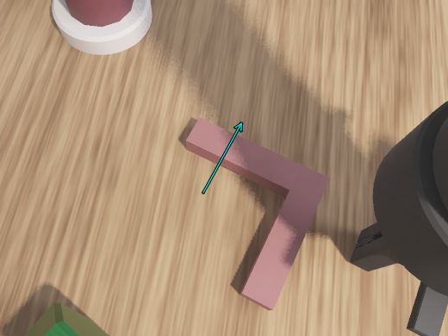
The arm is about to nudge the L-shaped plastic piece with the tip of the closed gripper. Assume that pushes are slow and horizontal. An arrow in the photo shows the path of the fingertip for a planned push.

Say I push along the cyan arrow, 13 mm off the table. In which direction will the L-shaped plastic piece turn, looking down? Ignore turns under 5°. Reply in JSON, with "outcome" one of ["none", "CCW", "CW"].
{"outcome": "CW"}
